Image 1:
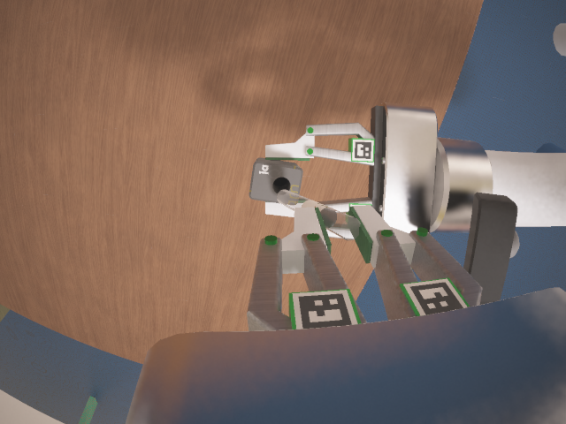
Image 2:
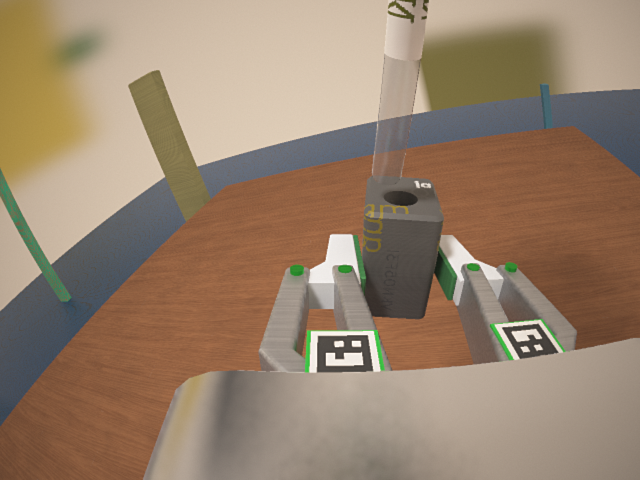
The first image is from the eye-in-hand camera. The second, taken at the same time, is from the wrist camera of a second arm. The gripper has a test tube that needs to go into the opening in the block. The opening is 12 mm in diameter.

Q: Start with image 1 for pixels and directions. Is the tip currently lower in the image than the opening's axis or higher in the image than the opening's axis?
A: Lower
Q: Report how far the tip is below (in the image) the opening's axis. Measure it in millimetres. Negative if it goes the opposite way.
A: 5.8
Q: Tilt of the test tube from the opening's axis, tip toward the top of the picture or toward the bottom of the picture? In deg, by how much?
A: Down, 1 degree
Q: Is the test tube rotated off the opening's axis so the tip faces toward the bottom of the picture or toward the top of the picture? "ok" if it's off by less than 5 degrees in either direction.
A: ok
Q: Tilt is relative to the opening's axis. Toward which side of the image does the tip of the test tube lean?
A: Left
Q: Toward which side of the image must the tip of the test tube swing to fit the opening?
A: Right
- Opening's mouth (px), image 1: (281, 186)
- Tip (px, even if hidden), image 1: (283, 196)
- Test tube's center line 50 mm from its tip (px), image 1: (315, 212)
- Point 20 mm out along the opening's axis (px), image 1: (282, 190)
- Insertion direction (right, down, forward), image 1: [-0.05, -0.22, 0.97]
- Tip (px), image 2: (386, 176)
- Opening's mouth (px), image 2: (400, 198)
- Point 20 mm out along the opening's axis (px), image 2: (405, 142)
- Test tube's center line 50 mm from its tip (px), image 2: (406, 26)
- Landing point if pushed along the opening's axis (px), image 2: (384, 199)
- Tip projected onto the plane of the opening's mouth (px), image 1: (282, 194)
